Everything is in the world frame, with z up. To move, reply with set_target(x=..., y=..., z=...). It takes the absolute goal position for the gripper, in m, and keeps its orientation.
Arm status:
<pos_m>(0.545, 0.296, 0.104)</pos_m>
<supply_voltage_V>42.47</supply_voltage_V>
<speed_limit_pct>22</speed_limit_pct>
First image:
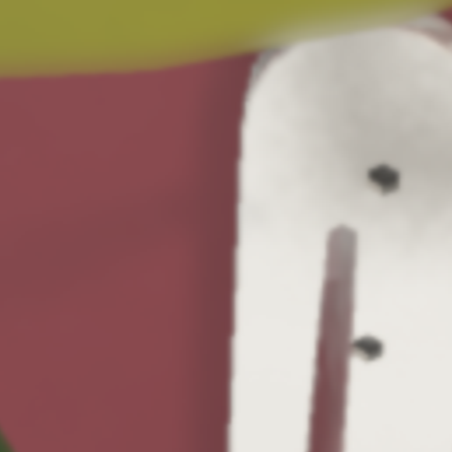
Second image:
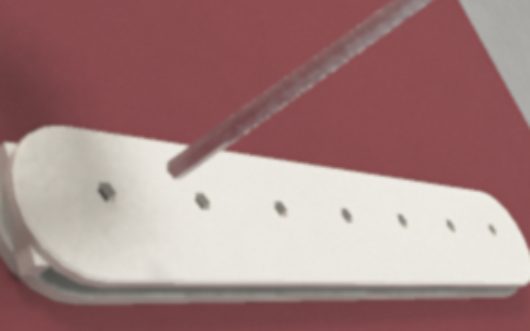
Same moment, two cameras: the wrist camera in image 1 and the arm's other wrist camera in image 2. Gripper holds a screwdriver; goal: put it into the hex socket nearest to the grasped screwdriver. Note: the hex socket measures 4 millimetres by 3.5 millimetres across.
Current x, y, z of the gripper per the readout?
(0.545, 0.296, 0.104)
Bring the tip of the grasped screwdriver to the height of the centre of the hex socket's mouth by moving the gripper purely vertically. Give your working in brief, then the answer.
Now at (0.545, 0.296, 0.104)
Move by (0.000, 0.000, -0.011)
x: 0.545 + 0.000 = 0.545
y: 0.296 + 0.000 = 0.296
z: 0.104 - 0.011 = 0.093
Final answer: set_target(x=0.545, y=0.296, z=0.093)
